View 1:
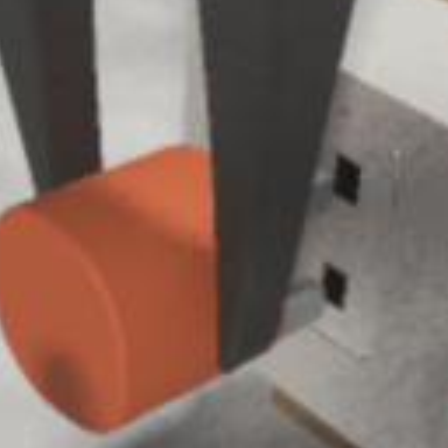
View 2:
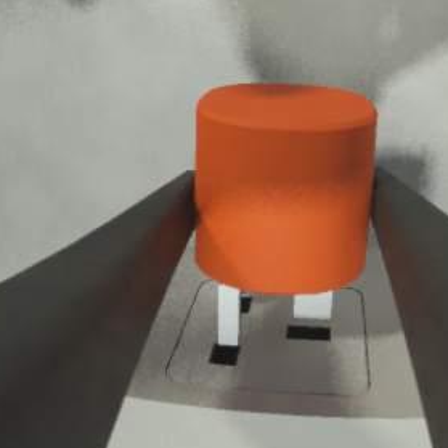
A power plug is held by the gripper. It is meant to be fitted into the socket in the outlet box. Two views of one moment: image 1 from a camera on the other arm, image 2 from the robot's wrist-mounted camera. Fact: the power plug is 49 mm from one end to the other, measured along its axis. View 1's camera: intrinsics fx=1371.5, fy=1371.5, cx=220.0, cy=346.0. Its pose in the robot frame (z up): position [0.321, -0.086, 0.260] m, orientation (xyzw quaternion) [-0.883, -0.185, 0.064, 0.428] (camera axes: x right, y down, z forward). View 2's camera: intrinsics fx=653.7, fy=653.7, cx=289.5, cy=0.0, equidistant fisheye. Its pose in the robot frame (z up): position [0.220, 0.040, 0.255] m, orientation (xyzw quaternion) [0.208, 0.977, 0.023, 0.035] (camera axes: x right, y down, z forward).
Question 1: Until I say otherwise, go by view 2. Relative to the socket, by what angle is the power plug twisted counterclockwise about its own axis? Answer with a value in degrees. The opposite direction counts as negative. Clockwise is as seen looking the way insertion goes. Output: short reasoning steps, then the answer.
Across its tip, its midline runs from (225, 311) to (329, 316)
Matched to the socket, that would run from (225, 310) to (329, 317)
So it's rolled about 2° counterclockwise
=> 2
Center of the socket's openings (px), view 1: (301, 210)
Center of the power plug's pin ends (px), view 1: (283, 221)
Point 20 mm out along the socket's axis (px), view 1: (216, 250)
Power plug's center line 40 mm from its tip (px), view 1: (99, 303)
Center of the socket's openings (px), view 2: (274, 331)
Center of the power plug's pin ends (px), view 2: (277, 314)
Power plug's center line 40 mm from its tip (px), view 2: (285, 145)
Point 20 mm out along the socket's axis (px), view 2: (277, 252)
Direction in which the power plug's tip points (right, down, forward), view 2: [-0.05, 1.00, 0.07]
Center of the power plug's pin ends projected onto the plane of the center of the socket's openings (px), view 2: (277, 329)
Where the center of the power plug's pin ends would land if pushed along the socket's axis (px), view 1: (299, 213)
